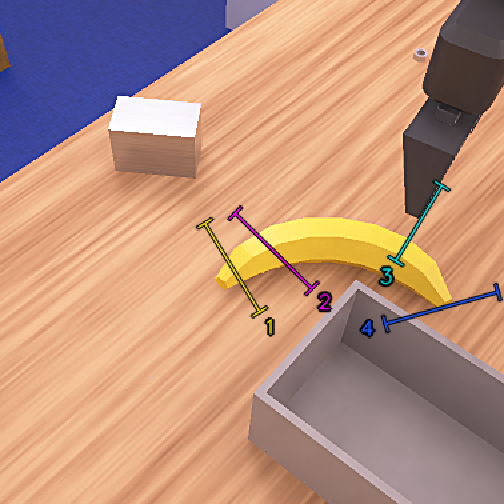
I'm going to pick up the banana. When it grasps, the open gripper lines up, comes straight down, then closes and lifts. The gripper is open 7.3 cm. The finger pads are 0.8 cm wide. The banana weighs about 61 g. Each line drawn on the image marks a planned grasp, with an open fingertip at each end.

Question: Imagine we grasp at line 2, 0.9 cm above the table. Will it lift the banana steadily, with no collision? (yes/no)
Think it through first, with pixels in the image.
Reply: Open fingertips: (235, 213) and (311, 288)
Way in: clear.
The fingers overlap it by 1.6 cm from their tips.
Width at the pads: 3.1 cm
Once gripped, the pads press on it about 10° from head-on.
Weight: about 61 g
Center of mass: (335, 251), 3.7 cm horizontally from the middle of where it's gripped
The pads can hold that.
Answer: yes
